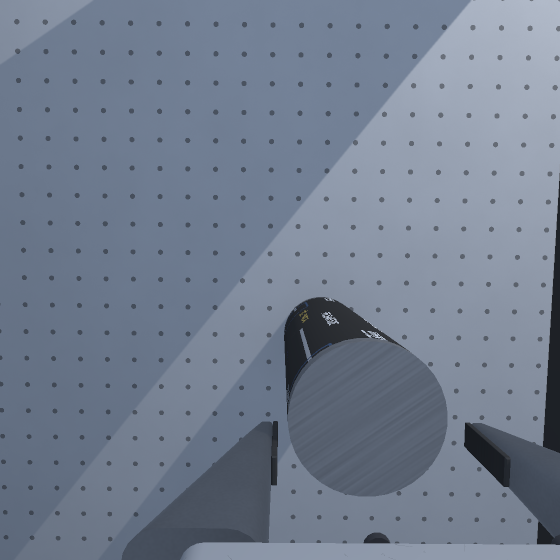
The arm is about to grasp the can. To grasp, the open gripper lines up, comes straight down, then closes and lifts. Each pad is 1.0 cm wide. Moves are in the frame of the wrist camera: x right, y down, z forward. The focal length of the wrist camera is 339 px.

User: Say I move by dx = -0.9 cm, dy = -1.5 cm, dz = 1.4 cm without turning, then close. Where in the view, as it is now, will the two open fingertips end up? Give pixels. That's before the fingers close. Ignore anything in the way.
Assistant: [255, 383] and [423, 383]

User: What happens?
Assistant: It's held firmly, and lifts cleanly.

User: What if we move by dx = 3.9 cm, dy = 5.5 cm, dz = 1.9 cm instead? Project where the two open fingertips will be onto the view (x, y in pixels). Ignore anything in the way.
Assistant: [366, 538] and [528, 540]

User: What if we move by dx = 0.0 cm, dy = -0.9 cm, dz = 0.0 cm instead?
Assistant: [277, 408] and [463, 409]

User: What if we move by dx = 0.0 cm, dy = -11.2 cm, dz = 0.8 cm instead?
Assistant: [277, 149] and [452, 149]

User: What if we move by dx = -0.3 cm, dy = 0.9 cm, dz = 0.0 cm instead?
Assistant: [268, 455] and [454, 456]

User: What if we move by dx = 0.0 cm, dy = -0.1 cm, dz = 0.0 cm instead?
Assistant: [277, 431] and [463, 432]

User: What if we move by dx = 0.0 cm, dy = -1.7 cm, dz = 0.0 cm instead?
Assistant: [277, 387] and [463, 388]
